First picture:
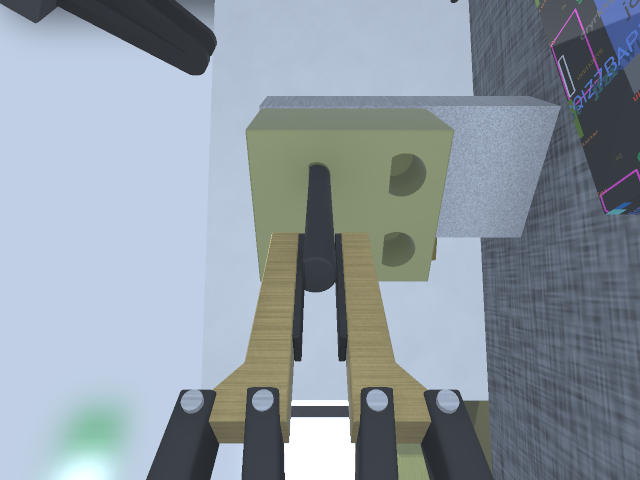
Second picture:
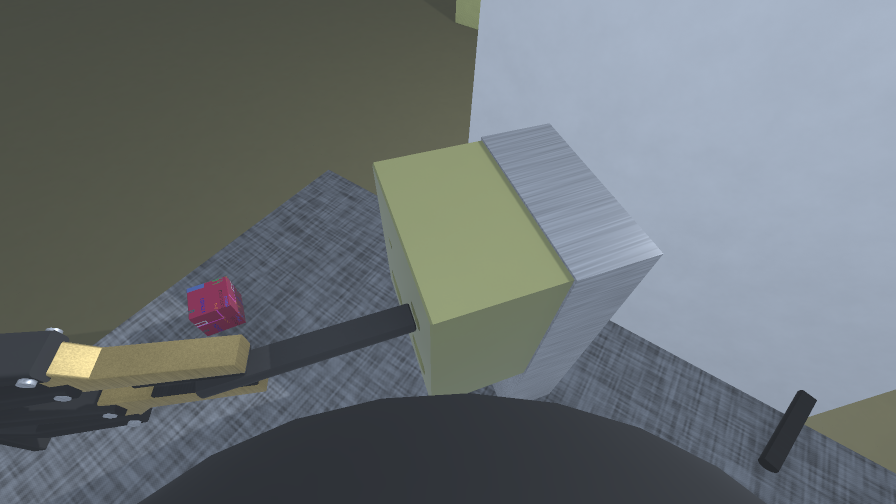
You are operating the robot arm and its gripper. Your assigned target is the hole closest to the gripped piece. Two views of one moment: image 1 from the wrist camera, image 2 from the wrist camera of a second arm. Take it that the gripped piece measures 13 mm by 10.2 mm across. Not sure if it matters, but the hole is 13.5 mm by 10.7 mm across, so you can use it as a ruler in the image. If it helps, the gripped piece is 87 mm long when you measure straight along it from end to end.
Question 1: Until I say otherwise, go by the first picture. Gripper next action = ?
It's lined up and straight, so slide it straight in.
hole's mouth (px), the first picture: [316, 175]
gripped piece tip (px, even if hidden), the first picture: [317, 176]
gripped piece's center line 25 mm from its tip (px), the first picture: [316, 195]
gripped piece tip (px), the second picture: [412, 316]
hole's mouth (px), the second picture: [415, 315]
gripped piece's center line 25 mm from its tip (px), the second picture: [356, 334]
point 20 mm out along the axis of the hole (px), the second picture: [371, 329]
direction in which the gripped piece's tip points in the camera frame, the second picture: [0.94, -0.26, 0.23]
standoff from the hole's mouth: 1.4 mm
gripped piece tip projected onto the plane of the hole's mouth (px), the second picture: [415, 315]
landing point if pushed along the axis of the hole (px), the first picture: [317, 175]
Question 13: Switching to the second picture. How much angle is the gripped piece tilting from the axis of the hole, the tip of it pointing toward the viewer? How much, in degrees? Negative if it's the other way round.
0
